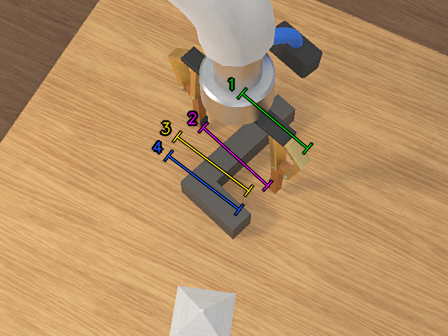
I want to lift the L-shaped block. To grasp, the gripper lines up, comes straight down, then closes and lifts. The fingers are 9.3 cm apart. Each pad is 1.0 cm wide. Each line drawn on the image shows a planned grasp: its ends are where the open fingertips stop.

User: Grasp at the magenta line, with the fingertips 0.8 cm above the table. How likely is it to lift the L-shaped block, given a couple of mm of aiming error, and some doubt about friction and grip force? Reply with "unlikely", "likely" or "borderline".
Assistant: likely
